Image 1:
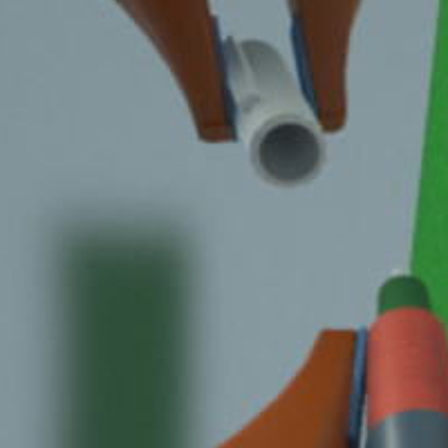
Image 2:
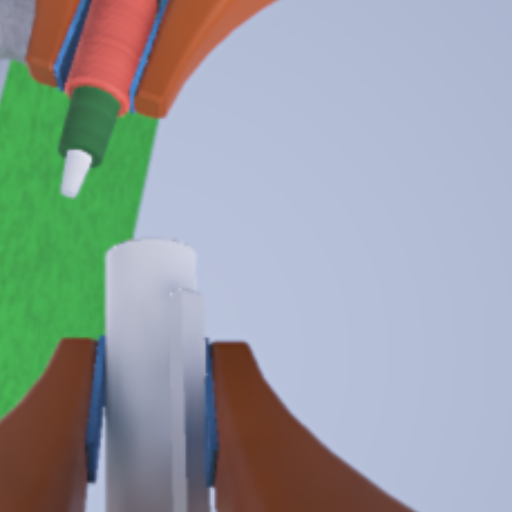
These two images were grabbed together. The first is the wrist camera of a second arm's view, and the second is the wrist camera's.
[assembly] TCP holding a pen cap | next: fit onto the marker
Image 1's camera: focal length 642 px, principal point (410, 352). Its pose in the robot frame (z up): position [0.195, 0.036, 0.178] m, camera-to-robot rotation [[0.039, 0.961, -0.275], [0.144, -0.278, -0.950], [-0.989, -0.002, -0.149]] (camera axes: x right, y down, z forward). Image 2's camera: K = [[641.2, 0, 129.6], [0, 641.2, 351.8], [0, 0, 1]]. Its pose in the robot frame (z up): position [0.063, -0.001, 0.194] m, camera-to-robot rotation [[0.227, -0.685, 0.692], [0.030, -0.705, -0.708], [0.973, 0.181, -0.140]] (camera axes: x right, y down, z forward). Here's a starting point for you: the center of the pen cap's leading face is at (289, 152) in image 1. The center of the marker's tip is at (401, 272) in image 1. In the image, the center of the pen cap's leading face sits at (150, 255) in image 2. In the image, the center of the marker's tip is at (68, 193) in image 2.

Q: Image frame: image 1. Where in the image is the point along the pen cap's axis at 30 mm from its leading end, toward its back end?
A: (259, 85)

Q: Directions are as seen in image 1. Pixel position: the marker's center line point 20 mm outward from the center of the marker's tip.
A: (396, 214)

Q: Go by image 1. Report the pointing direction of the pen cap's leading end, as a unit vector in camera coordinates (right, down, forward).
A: [0.32, 0.65, -0.69]

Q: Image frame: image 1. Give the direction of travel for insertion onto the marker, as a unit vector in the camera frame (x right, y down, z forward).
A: [0.06, 0.63, -0.78]

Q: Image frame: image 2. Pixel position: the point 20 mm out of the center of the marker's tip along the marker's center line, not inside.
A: (34, 306)

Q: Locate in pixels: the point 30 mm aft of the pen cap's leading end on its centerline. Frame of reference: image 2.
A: (153, 473)

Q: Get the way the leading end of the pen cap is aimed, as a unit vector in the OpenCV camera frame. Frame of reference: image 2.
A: [-0.01, -0.97, 0.23]

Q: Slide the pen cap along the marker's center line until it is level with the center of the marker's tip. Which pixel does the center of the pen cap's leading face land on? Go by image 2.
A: (171, 178)

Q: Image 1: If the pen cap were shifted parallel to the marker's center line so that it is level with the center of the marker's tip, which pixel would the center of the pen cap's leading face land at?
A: (282, 184)

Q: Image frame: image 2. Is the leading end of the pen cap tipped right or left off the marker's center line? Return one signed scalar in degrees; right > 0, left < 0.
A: -14.7

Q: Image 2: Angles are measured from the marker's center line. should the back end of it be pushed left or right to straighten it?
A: left

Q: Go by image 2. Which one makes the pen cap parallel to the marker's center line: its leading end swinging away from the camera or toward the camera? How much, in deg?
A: toward, 6.2°

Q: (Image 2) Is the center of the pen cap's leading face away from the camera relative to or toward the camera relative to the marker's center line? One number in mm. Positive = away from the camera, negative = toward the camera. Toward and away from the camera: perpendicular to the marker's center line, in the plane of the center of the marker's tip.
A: -17.7

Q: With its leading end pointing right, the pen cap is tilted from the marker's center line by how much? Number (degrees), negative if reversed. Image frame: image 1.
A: 15.8
